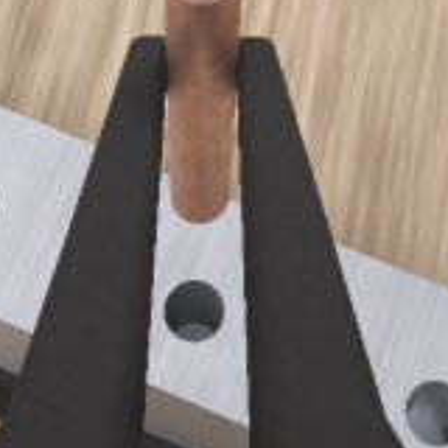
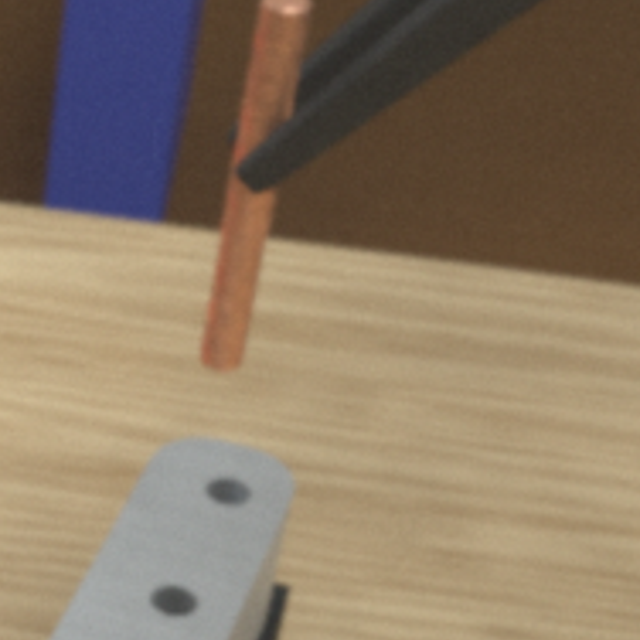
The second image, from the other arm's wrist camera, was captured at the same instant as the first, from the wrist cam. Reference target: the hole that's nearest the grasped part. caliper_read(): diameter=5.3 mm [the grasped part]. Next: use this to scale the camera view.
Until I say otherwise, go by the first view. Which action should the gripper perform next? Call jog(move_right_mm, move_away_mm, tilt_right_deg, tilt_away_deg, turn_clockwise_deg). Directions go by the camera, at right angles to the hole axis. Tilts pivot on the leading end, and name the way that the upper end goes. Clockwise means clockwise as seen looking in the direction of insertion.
jog(-0.4, 0.4, 0, 0, 0)
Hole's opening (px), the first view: (194, 310)
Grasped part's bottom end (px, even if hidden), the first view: (199, 196)
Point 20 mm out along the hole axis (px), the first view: (194, 253)
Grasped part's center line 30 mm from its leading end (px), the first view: (202, 59)
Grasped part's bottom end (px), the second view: (220, 362)
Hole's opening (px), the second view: (174, 601)
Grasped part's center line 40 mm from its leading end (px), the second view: (278, 47)
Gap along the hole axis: 38 mm
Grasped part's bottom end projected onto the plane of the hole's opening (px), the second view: (177, 599)
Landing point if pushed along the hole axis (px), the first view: (198, 315)
